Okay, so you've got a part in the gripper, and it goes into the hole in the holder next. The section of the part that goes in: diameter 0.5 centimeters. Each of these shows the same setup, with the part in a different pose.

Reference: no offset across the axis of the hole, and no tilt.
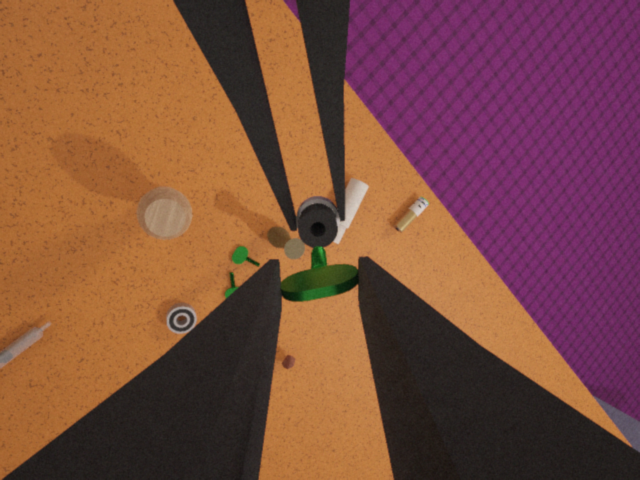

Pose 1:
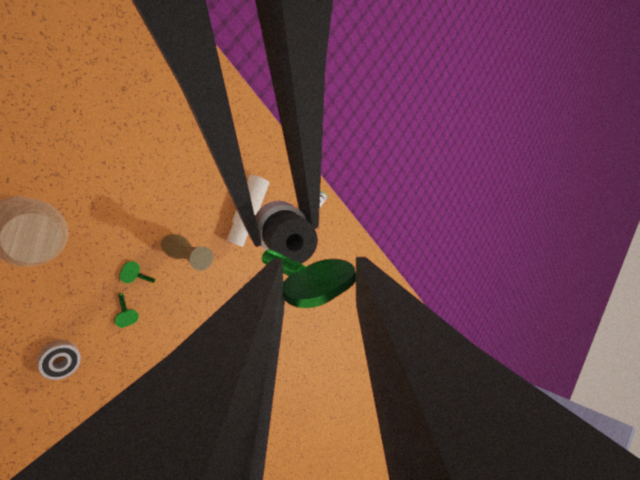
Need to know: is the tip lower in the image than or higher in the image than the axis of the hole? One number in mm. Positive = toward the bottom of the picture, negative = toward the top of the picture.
+2
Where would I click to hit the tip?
[267, 256]
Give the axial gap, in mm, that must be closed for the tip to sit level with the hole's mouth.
4 mm

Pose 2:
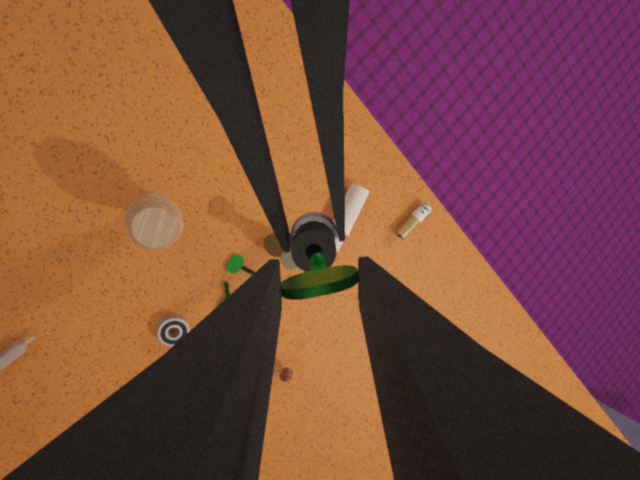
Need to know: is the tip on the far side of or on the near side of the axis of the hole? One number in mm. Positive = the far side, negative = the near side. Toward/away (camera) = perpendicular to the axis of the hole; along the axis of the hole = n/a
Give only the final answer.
-1
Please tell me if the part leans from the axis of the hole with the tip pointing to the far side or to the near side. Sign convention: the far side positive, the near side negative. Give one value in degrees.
+5
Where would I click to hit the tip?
[317, 259]
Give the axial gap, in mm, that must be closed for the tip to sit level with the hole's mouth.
10 mm

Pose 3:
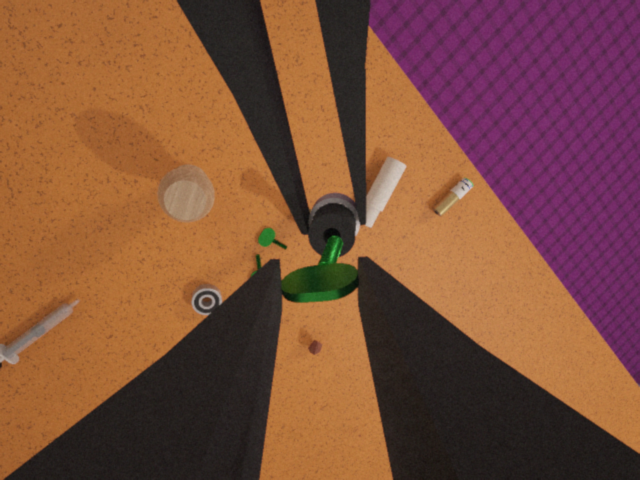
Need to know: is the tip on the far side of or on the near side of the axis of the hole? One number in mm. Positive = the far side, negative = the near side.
0
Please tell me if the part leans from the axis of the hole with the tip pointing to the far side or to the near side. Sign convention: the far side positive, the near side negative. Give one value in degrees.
-6
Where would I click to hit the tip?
[335, 242]
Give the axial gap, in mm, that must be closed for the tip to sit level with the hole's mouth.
6 mm

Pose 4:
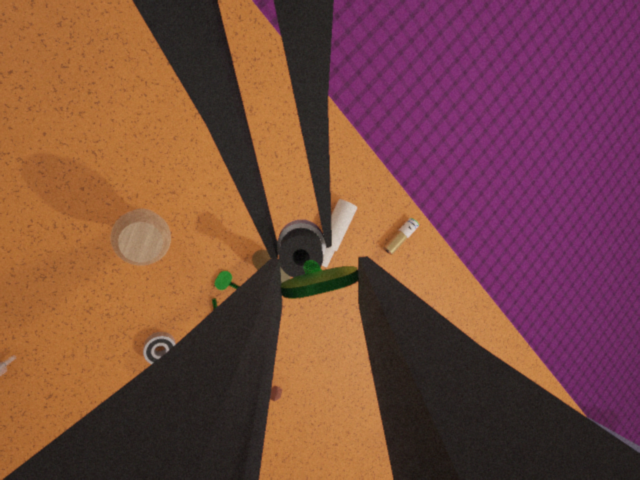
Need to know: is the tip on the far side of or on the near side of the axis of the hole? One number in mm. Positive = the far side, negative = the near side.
0
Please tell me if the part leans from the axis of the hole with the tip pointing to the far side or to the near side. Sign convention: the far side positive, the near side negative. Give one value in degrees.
+8
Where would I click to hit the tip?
[310, 267]
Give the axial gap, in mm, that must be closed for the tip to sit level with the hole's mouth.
11 mm

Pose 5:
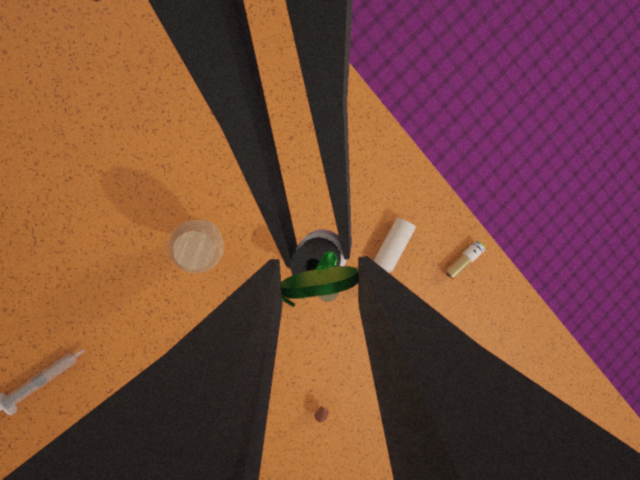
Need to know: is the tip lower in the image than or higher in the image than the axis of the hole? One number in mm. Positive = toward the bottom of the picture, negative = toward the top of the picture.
-4
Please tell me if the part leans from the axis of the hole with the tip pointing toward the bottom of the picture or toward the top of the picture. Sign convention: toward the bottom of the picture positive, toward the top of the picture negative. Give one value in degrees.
-2
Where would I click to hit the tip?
[329, 258]
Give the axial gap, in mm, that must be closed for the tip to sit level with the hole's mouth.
3 mm

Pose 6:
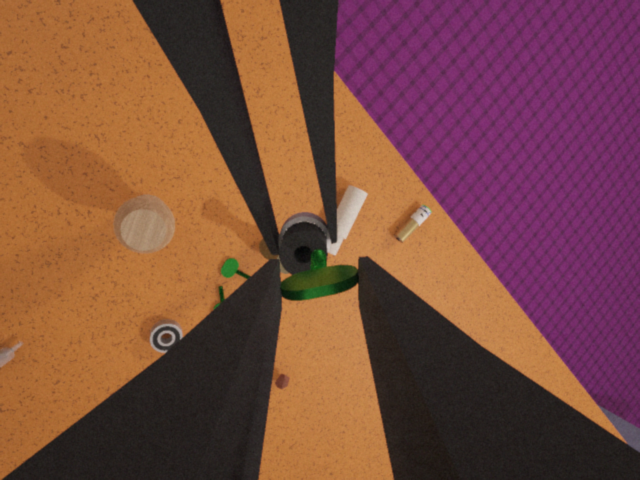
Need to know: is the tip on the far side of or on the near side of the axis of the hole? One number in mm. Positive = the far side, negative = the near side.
0
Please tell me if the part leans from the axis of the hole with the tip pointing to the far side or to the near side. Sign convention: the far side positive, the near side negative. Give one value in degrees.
+2
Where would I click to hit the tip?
[318, 256]
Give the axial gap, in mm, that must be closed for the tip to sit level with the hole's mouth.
0 mm

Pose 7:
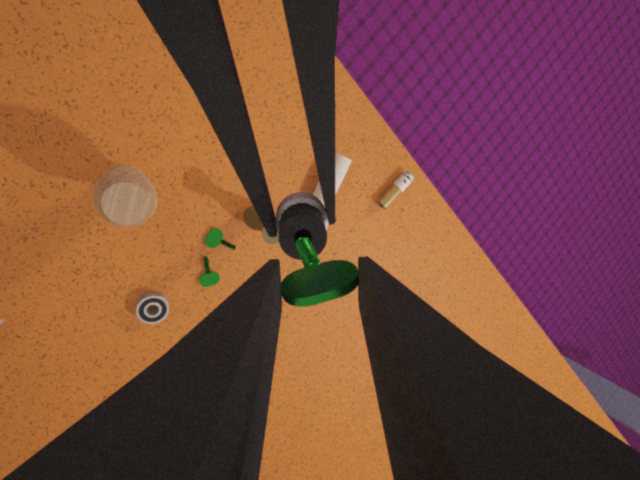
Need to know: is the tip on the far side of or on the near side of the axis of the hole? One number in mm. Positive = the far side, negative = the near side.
+1
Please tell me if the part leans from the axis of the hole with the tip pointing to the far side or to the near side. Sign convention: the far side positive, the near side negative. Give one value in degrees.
-4
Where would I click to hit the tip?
[303, 244]
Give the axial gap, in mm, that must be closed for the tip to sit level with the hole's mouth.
2 mm
